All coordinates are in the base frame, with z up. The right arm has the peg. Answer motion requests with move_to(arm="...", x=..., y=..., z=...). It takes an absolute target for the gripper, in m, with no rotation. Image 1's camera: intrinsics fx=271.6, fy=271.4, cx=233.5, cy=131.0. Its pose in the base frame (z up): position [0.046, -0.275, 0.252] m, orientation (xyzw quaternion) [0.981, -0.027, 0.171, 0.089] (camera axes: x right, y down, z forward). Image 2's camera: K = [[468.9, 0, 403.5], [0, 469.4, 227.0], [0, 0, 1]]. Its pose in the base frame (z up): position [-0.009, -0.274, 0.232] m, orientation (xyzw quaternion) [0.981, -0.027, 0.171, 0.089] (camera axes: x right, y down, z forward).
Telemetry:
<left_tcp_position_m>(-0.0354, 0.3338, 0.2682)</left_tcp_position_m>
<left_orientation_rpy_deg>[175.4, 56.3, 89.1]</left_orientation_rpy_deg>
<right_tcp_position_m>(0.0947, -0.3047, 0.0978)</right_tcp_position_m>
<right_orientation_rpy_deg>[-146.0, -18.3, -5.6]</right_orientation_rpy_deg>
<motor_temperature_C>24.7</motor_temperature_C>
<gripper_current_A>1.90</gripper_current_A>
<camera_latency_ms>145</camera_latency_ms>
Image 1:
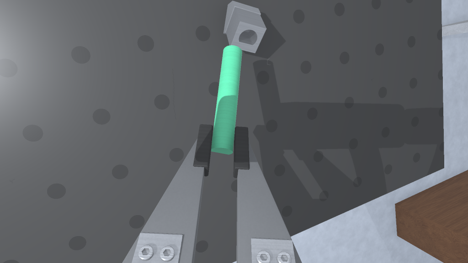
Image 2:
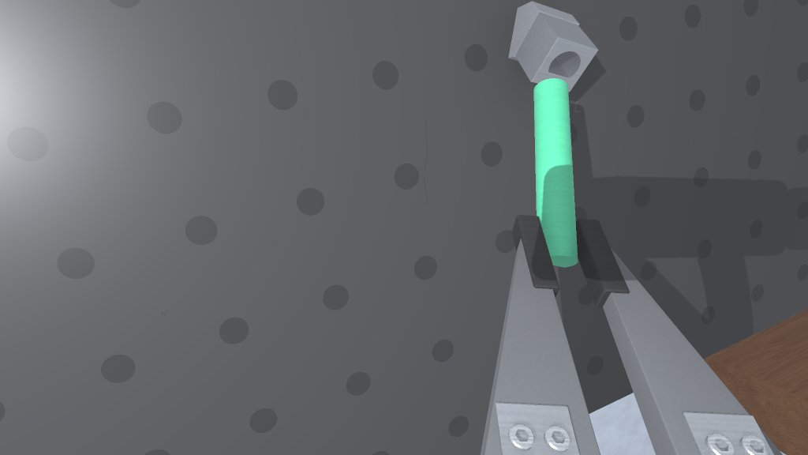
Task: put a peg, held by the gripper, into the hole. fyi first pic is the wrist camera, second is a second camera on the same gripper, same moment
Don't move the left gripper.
move_to(arm="left", x=-0.0354, y=0.3338, z=0.2682)

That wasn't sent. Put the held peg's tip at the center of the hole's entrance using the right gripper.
move_to(arm="right", x=0.1125, y=-0.2934, z=0.0830)
